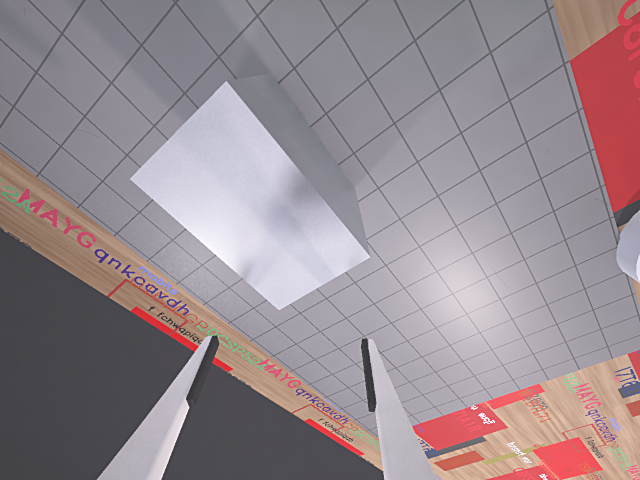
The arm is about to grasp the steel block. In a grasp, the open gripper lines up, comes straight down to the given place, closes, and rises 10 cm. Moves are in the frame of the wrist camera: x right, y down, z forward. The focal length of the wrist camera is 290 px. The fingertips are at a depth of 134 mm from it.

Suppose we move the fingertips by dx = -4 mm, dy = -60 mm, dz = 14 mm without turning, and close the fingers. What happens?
A finger hits the steel block on the way in.

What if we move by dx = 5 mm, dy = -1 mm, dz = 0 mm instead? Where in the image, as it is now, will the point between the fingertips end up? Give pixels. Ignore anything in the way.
(301, 338)

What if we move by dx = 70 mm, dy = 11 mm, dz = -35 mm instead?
(484, 409)

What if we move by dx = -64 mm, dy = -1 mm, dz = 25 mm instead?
(177, 323)

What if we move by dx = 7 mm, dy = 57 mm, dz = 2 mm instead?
(304, 461)

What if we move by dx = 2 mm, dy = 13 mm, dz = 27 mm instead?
(298, 346)

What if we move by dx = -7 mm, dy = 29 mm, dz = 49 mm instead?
(286, 360)
